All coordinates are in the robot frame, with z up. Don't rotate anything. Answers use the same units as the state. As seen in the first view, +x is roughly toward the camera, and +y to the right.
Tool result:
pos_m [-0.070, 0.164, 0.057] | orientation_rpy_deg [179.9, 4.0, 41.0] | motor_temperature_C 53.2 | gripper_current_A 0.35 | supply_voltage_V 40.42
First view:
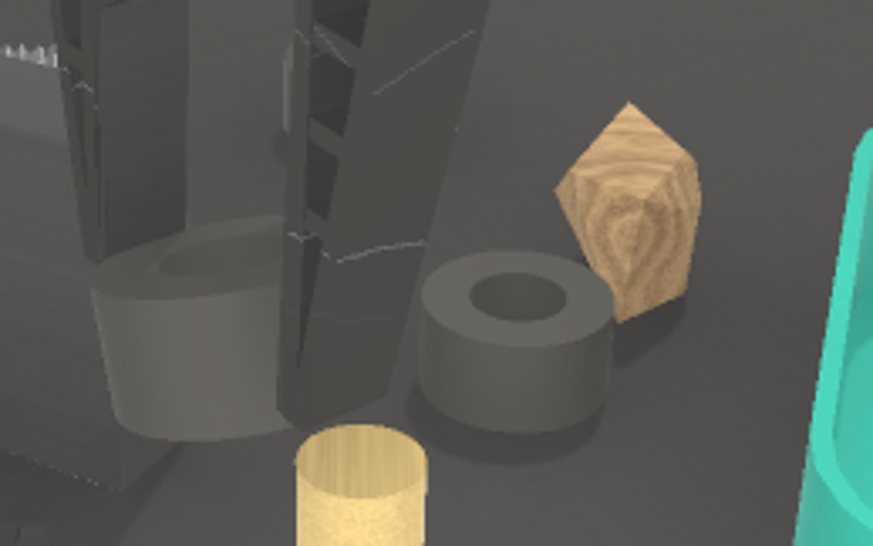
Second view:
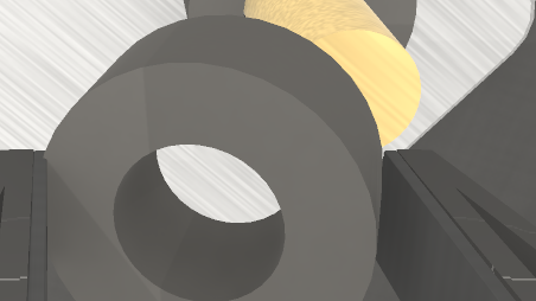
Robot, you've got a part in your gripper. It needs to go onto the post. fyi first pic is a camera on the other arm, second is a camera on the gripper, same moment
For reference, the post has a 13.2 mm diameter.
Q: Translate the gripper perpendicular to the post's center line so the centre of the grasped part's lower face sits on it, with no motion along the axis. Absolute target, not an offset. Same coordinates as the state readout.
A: [-0.064, 0.176, 0.057]
